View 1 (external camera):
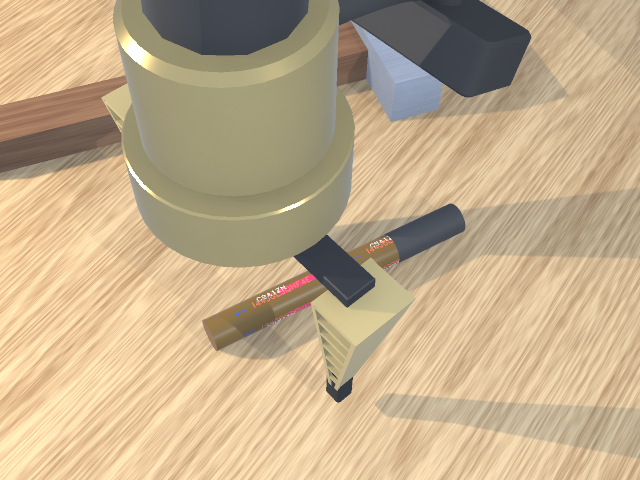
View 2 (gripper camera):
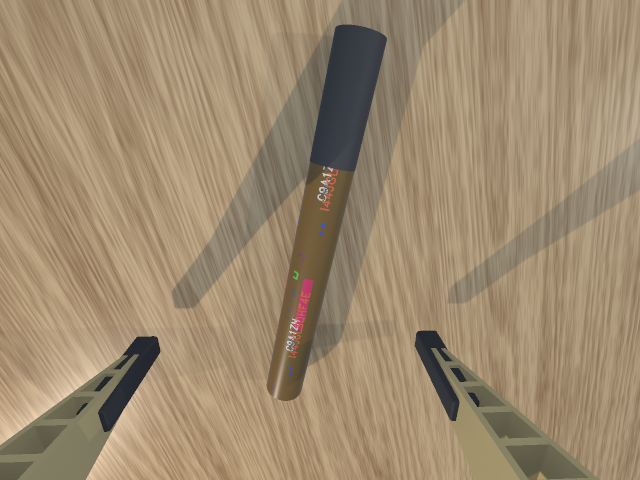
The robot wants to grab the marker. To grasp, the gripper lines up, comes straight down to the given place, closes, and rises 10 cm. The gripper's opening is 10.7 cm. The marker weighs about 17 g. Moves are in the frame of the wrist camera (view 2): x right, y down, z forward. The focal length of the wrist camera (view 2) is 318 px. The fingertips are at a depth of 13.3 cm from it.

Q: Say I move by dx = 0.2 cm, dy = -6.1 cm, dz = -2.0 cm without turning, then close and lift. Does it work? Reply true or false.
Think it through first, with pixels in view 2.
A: Open fingertips: (138, 189) and (437, 187)
Their height above the table: 0.7 cm
Way in: clear.
The fingers overlap it by 0.9 cm from their tips.
Width at the pads: 1.5 cm
Once gripped, the pads press on it head-on.
Weight: about 17 g
Center of mass: (315, 243), 2.1 cm horizontally from the middle of where it's gripped
The pads can hold that.
Answer: true

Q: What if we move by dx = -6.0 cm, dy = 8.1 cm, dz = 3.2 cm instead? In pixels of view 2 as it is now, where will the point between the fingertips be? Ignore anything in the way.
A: (180, 478)

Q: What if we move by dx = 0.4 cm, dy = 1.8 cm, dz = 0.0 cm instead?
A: (298, 385)
